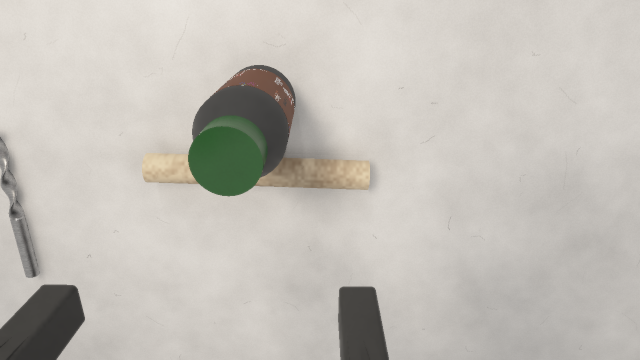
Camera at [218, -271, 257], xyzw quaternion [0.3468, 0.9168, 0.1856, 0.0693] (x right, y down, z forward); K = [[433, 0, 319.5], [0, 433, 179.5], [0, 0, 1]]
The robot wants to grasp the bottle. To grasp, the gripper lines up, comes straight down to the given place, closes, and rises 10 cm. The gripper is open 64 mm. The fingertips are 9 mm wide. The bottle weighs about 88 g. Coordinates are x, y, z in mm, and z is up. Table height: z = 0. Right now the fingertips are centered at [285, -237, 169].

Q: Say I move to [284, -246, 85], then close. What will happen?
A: It's held firmly, and lifts cleanly.

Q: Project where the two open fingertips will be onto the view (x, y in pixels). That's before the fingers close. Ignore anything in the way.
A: [165, 157] and [317, 158]

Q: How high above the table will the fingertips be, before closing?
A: 85 mm

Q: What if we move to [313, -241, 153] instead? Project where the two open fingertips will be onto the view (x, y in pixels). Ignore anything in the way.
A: [42, 308] and [256, 310]

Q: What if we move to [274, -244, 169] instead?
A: [85, 258] and [354, 259]
